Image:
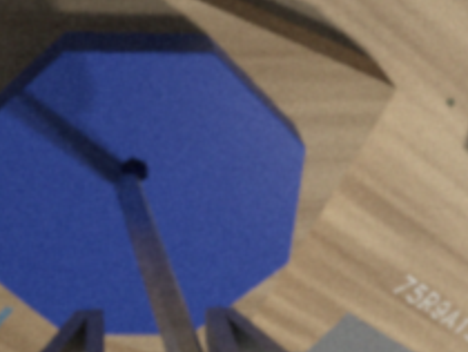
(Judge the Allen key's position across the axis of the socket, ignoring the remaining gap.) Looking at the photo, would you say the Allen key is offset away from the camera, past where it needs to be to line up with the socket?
Yes

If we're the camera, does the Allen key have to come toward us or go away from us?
toward us

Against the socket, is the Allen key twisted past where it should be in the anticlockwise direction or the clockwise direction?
anticlockwise

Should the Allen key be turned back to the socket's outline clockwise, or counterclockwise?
clockwise

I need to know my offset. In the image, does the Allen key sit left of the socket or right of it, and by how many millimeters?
Left of it, 1 mm

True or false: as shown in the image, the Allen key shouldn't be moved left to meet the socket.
True

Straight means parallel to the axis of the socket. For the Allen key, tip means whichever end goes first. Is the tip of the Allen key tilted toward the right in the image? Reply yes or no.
no
